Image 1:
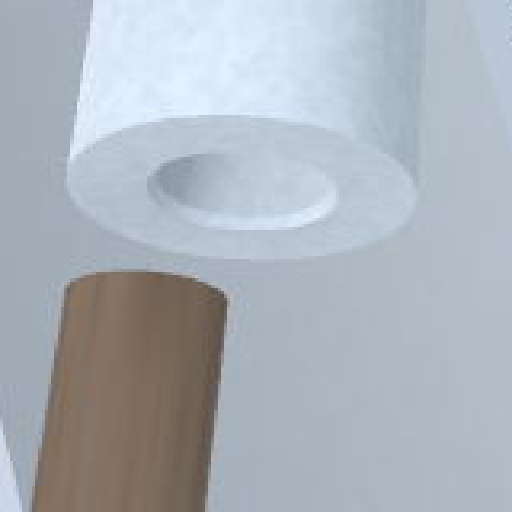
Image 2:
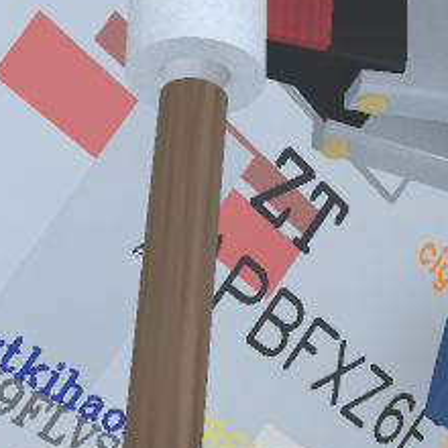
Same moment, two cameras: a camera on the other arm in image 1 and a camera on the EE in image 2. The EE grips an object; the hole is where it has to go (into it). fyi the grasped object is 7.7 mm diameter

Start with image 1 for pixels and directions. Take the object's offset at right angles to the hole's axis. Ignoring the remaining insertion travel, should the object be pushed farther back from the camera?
No.

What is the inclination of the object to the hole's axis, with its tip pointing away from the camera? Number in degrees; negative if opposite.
-3

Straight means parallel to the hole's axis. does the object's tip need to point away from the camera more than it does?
yes
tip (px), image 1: [146, 298]
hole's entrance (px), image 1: [243, 192]
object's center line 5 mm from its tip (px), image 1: [132, 404]
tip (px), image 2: [193, 97]
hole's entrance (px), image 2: [194, 80]
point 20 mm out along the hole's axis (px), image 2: [187, 236]
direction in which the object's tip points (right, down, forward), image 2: [0.07, -0.95, 0.31]
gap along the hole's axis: 0.50 cm
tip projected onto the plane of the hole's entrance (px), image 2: [195, 59]
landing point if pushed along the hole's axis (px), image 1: [159, 199]
